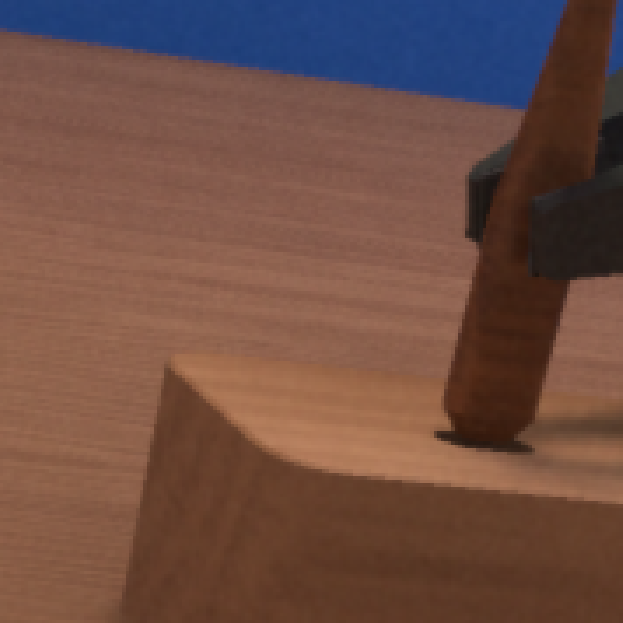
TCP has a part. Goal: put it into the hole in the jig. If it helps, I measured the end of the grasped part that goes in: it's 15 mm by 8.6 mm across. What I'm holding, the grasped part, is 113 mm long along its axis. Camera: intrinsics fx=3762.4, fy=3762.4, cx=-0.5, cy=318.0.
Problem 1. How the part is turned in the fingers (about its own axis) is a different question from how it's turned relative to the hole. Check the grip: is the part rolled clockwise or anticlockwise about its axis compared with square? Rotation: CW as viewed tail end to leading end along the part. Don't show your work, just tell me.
clockwise
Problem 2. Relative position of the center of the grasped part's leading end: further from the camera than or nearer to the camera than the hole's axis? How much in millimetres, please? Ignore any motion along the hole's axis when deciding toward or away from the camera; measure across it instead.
Unclear from this view: somewhere between 3.0 mm nearer and 8.0 mm further. A closer look or another angle would help.
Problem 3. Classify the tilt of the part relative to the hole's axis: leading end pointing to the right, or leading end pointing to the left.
left
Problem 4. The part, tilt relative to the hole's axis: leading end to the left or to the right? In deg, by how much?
left, 2°
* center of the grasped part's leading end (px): (482, 435)
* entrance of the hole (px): (484, 442)
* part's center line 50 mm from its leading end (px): (561, 123)
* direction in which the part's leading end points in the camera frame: [-0.20, 0.94, 0.27]
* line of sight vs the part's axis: 74°
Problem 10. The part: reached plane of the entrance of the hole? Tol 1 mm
yes
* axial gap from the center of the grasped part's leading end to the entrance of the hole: 0.4 mm
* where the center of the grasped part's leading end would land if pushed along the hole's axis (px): (481, 437)
